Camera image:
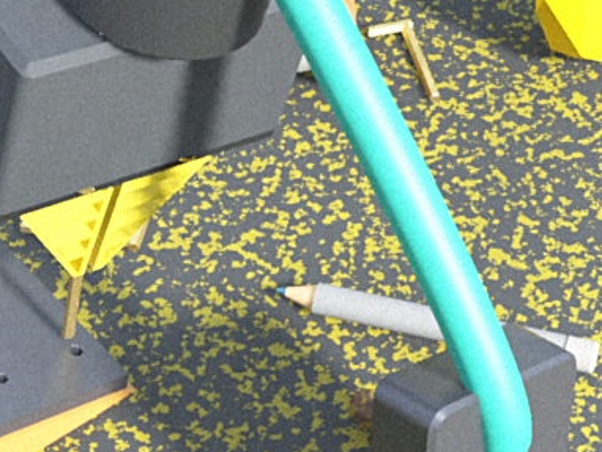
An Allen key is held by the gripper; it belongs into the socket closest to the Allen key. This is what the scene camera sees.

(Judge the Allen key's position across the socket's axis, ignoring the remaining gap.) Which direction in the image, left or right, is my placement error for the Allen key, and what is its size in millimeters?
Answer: Left, 3.1 mm
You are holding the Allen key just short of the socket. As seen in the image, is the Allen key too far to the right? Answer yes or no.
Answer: No
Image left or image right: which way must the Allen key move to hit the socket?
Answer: Image right
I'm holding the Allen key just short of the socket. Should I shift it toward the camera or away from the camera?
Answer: I should shift it toward the camera.
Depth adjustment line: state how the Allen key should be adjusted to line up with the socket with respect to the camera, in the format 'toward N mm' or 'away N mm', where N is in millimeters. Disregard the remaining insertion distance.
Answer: toward 4.4 mm
